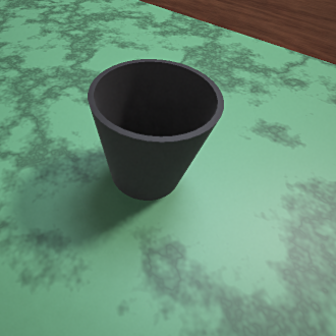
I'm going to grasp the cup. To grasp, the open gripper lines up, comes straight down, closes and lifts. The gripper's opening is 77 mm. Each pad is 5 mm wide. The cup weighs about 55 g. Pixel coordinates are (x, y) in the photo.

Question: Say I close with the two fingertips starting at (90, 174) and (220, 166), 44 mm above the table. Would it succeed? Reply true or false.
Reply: false
